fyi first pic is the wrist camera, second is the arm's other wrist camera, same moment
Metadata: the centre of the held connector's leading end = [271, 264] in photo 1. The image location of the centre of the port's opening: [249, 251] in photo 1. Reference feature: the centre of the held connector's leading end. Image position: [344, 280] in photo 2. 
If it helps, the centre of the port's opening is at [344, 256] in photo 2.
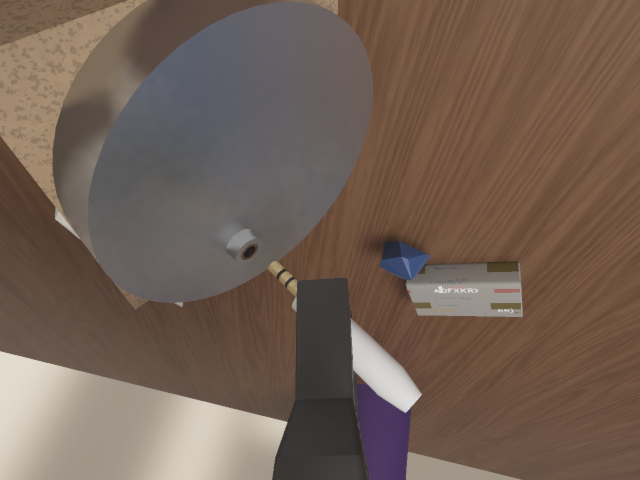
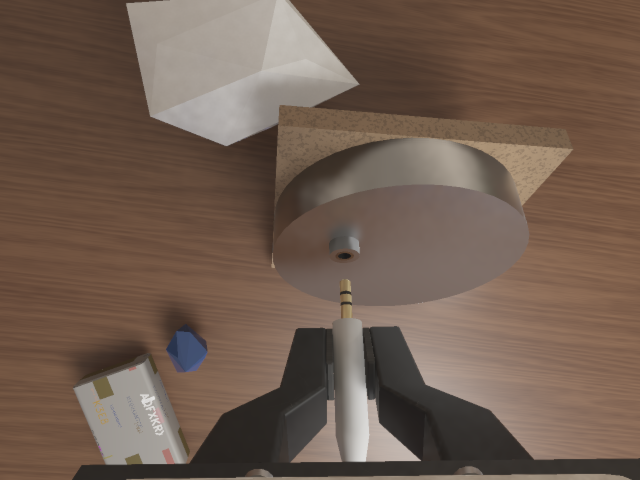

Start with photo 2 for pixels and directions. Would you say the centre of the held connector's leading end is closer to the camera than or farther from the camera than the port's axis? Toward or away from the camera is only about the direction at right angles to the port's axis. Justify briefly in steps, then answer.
Photo 2: tip at [344, 280], port at [344, 256]
Photo 1: tip at [271, 264], port at [249, 251]
Let g be the gap along the axis, d the offset away from photo 2's camera, and s the offset to the right in photo 2
s ≈ -0.2 mm
In photo 2 it looks 7.9 mm out along the axis: 0.88 g + 0.47 d = 7.9
In photo 1 it looks 1.9 mm across the axis (right is positive): 0.99 d + 0.11 s = 1.9
Solving: g = 7.9 mm, d = 1.9 mm
=> farther

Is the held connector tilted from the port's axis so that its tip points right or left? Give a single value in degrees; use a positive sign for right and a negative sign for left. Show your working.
Tip at [344, 280]
30 mm back along its center line: [349, 377]
If it were straight, that would be at [348, 377]
The difference has a component of 0.6 px right
At about 3.53 px/mm, that's 0.6 / 3.53 = 0.2 mm
Its back end leans asin(0.2 / 30) = 0° that way
=> 0
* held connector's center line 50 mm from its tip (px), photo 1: [406, 396]
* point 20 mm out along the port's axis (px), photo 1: [294, 297]
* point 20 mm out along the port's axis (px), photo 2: [347, 314]
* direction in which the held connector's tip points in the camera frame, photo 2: [-0.02, -0.87, 0.50]
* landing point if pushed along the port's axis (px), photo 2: [344, 258]
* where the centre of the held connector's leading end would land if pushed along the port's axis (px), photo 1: [255, 247]
